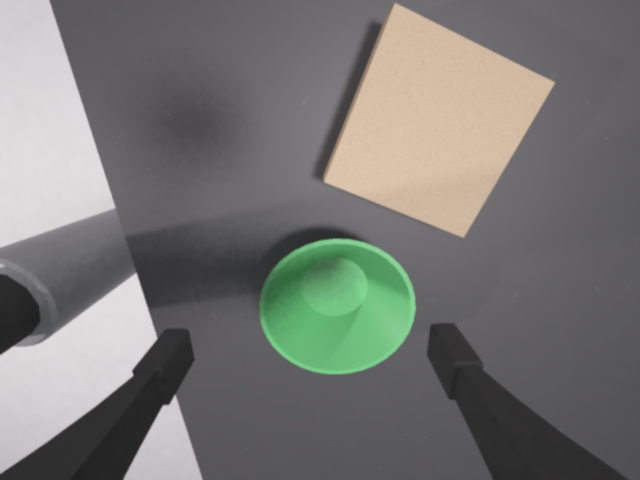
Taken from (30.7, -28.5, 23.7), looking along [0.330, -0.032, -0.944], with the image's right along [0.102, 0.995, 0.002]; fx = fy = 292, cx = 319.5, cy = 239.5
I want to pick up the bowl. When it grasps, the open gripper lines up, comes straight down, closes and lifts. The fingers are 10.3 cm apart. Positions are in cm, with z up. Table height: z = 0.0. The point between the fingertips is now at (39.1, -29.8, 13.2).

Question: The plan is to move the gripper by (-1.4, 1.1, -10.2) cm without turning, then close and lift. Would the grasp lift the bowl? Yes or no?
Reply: No

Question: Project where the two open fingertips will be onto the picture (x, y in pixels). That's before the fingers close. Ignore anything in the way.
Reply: (257, 237) and (394, 234)

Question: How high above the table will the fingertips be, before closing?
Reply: 3.0 cm
